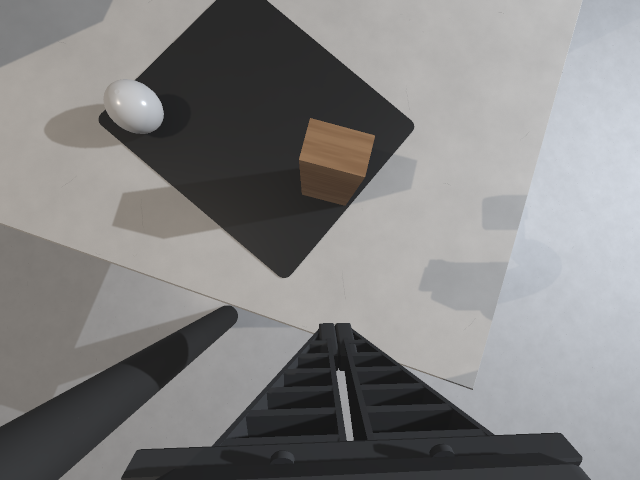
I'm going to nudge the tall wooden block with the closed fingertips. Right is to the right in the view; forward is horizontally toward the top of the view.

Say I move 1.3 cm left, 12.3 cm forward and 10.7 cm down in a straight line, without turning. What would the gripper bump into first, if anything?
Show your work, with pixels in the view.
Path of the gripper's tip: (334, 330) to (306, 157)
Height above the table: 16.9 cm to 6.2 cm
After 13.1 cm, a finger hits the tall wooden block at (317, 171).
Answer: The tall wooden block
